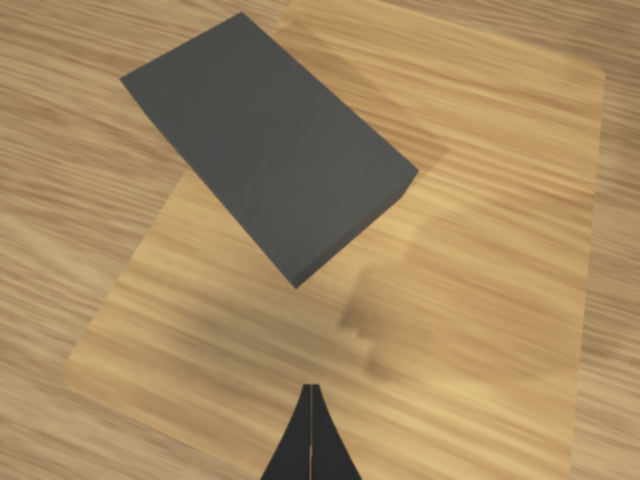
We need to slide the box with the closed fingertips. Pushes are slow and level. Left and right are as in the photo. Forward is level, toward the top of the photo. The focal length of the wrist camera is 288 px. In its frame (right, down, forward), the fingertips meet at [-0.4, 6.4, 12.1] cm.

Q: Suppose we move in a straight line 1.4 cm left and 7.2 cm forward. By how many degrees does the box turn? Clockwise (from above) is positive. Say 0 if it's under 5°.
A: 0

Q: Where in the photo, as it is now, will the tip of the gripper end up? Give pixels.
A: [284, 230]
